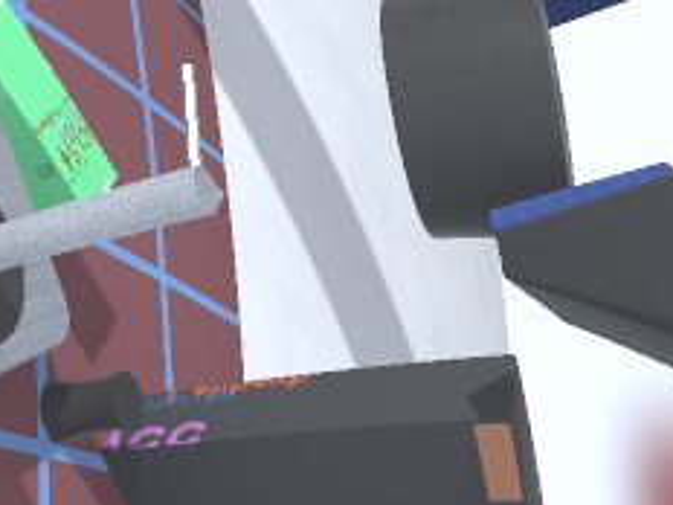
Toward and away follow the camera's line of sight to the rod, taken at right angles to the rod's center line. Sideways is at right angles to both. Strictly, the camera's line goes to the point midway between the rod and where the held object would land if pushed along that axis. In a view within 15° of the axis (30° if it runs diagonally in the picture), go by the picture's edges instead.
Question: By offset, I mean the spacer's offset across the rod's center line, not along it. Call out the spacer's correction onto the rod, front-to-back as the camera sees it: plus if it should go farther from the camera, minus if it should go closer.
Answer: +1 mm
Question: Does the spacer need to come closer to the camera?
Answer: No.
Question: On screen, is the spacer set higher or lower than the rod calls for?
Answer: higher
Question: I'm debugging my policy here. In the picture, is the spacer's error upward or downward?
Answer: Upward
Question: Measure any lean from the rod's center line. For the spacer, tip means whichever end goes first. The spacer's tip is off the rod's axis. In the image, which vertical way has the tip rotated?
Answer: Up
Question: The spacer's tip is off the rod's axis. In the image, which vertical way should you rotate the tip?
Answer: Down
